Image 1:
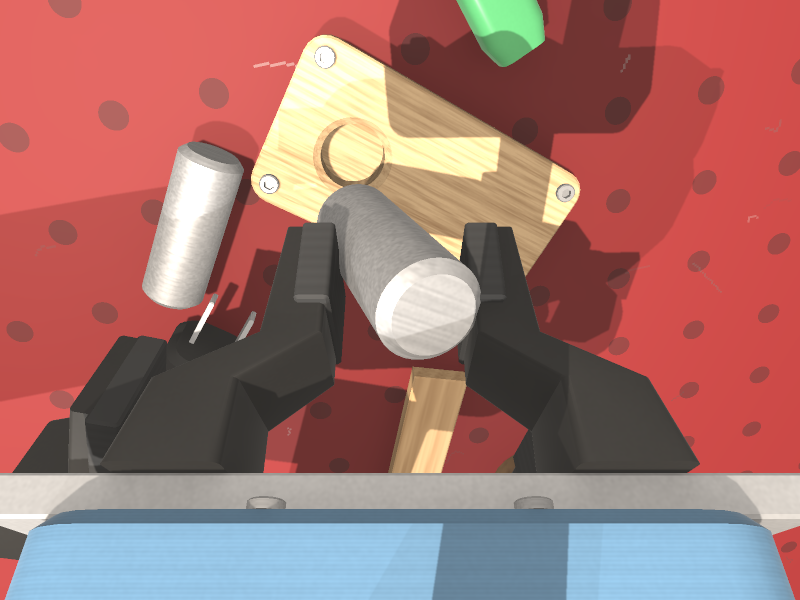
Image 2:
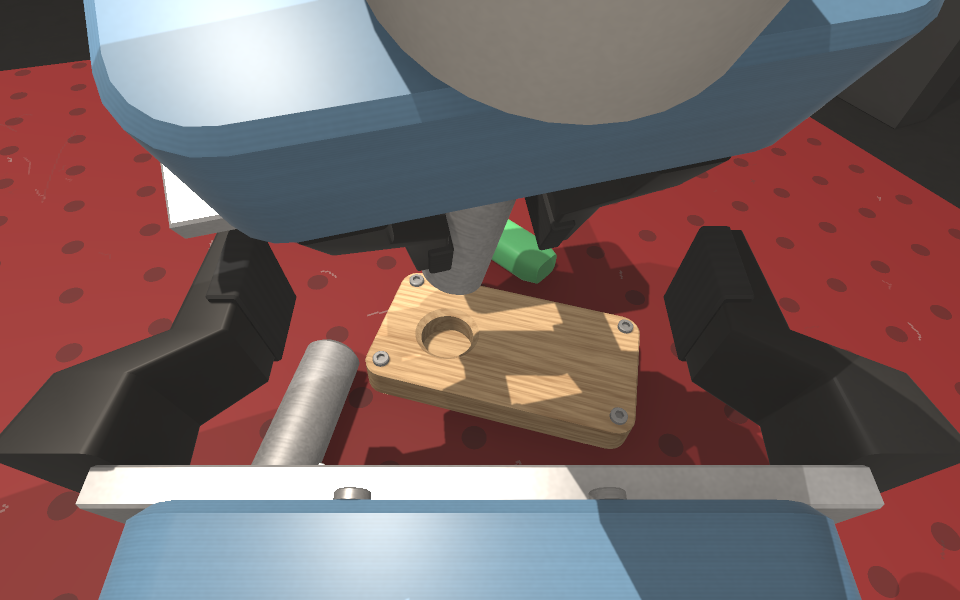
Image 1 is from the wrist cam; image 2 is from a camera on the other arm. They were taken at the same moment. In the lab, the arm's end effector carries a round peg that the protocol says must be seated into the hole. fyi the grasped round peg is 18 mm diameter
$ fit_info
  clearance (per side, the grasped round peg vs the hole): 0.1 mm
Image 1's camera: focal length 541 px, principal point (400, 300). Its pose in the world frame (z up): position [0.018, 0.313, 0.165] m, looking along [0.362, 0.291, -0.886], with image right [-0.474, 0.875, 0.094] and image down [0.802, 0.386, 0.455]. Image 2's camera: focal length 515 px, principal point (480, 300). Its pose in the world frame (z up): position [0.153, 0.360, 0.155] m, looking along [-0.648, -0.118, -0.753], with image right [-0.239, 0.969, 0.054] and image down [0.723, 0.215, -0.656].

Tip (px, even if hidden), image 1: (354, 220)
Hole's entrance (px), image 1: (353, 158)
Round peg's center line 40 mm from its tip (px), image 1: (416, 295)
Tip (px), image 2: (450, 276)
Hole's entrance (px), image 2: (447, 332)
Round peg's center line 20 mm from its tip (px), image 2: (469, 223)
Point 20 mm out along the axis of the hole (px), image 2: (447, 294)
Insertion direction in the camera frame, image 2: [-0.05, 0.66, 0.75]
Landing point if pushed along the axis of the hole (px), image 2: (449, 347)
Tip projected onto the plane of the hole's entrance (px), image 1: (351, 181)
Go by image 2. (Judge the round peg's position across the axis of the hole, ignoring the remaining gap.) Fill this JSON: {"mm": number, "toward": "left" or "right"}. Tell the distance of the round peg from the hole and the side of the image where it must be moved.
{"mm": 0.8, "toward": "left"}
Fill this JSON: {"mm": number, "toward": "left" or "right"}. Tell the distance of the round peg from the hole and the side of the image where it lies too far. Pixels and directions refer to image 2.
{"mm": 0.8, "toward": "right"}
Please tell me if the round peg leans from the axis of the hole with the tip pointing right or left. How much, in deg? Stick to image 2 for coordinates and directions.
Left, 14°
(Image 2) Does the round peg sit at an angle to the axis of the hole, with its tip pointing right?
No
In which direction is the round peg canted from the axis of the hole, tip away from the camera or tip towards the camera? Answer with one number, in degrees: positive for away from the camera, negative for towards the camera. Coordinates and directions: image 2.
-3
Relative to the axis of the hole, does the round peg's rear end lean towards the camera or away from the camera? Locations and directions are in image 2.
Away
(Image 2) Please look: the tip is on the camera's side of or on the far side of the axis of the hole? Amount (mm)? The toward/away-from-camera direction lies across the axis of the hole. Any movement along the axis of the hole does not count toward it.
Camera's side, 6.4 mm
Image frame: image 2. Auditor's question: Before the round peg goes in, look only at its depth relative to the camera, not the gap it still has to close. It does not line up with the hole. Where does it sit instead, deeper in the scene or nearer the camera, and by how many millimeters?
Nearer the camera, 6.4 mm
